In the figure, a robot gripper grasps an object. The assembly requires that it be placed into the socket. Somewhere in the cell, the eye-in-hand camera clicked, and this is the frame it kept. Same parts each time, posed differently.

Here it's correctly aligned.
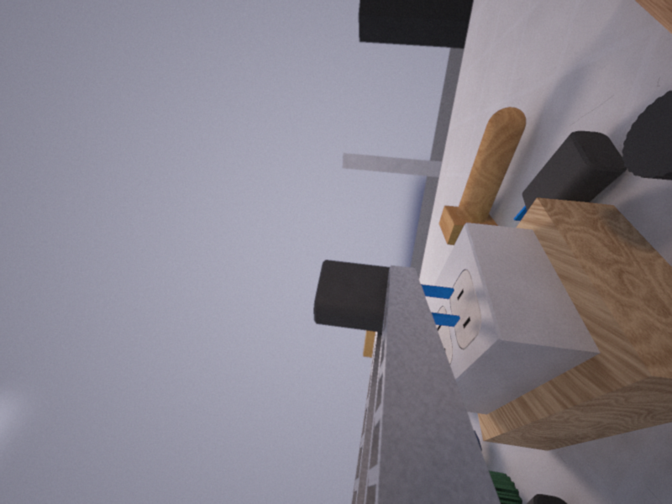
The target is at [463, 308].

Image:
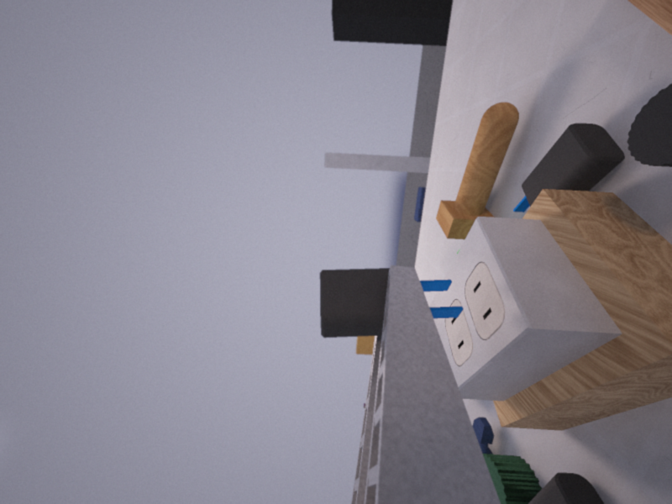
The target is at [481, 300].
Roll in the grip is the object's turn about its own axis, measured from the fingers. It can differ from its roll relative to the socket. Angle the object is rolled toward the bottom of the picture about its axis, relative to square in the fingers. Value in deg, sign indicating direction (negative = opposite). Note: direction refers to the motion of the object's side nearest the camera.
0

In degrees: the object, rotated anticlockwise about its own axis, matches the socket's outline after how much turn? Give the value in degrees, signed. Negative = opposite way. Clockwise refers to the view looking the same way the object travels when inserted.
0

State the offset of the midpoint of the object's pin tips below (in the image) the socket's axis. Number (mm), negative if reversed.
-0.1

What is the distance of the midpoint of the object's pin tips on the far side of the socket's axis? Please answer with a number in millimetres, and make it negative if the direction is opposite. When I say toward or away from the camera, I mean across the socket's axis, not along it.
-0.1

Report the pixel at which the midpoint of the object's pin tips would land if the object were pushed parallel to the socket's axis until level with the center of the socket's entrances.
[482, 299]

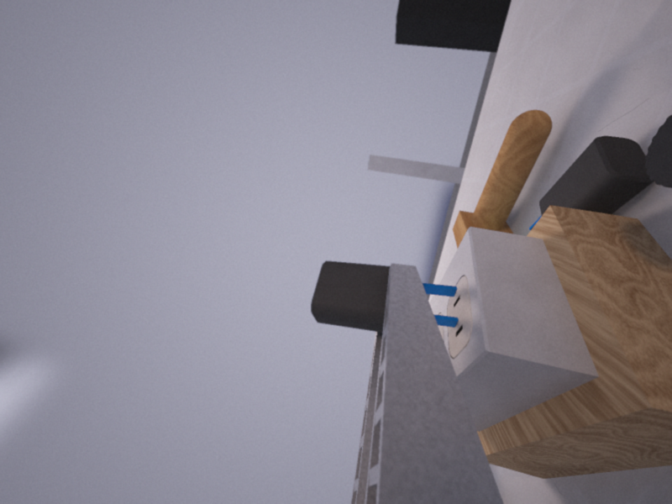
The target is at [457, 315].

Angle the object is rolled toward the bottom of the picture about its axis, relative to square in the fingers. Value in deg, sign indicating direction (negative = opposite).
+9

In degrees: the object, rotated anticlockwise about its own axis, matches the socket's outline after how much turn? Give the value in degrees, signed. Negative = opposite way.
+9

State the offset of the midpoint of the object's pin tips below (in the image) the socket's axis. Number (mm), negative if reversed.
-3.2

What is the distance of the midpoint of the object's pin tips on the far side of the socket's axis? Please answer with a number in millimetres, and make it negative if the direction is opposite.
+0.6

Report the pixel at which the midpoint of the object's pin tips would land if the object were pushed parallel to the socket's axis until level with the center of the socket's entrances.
[458, 307]

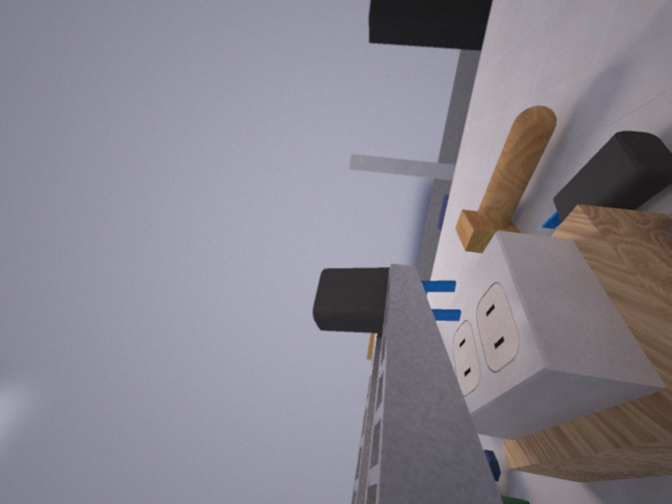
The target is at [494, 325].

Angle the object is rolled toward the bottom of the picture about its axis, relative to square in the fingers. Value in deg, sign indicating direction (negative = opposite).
+2

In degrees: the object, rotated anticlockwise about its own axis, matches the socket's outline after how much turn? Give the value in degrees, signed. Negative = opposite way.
+3

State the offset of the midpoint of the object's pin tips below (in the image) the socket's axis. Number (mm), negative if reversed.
-7.2

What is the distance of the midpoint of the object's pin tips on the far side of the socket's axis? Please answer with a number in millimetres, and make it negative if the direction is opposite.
+4.5

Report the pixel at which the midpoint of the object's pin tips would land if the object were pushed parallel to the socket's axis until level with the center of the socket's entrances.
[489, 304]

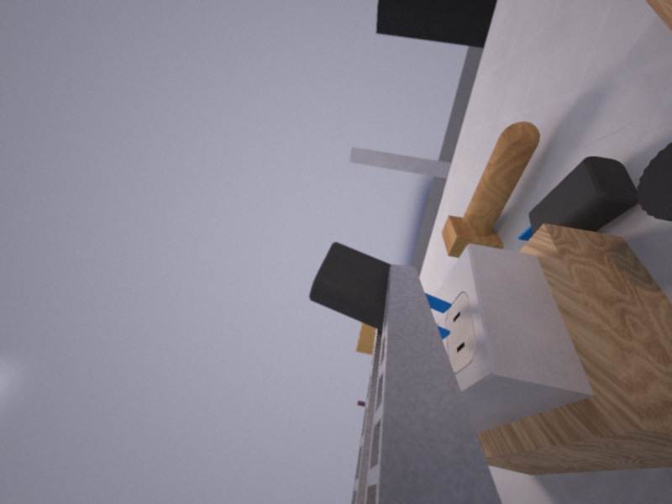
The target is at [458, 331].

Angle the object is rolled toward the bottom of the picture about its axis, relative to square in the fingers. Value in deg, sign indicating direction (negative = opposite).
-1

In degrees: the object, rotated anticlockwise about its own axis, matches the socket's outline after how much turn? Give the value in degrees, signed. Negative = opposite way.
-1

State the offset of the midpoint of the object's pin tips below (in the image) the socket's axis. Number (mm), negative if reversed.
-2.7

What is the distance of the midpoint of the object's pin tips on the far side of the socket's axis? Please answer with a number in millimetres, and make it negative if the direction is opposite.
+1.8

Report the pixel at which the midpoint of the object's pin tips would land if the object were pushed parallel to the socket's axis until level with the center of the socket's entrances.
[457, 324]

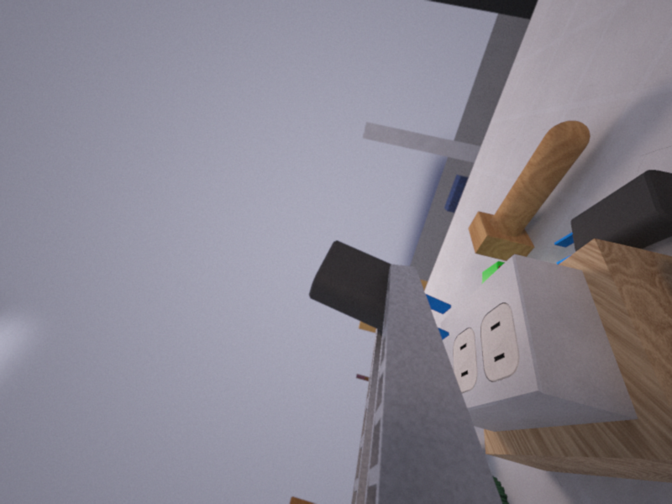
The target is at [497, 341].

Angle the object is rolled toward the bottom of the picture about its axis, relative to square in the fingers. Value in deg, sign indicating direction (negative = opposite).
0

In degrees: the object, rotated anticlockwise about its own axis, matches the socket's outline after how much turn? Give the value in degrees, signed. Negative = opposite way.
-5

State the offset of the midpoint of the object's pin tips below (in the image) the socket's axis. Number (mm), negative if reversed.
-1.9

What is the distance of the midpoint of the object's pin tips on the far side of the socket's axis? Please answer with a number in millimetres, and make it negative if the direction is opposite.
-1.5

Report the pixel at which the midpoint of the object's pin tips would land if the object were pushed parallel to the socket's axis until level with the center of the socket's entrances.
[500, 337]

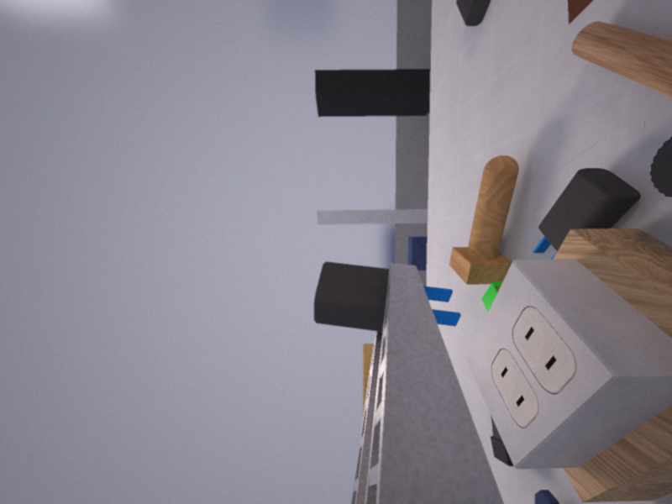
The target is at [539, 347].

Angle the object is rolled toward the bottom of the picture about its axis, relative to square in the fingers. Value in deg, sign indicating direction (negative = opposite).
-12

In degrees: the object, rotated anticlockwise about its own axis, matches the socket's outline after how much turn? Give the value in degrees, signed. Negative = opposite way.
0

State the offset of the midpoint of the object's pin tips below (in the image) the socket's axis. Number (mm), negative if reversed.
-15.5

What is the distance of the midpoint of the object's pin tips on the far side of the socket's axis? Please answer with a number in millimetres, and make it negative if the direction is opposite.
+1.0

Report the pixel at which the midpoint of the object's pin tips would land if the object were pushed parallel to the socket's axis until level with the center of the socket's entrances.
[528, 306]

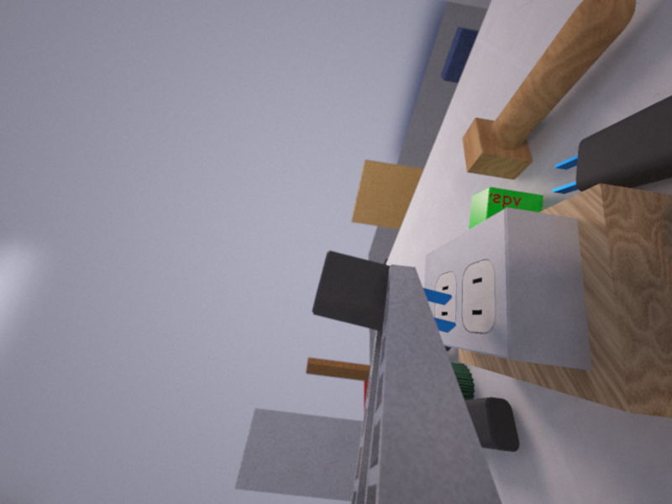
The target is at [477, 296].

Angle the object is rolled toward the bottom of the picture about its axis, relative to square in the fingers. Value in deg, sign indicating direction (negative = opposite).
+1

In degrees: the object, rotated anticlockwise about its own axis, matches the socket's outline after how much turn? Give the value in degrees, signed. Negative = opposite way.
-27

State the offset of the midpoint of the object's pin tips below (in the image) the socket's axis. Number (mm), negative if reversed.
+8.3

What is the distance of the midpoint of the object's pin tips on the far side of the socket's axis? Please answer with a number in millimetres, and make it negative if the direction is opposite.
+1.8

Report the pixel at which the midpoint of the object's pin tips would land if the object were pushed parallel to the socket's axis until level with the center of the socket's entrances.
[473, 316]
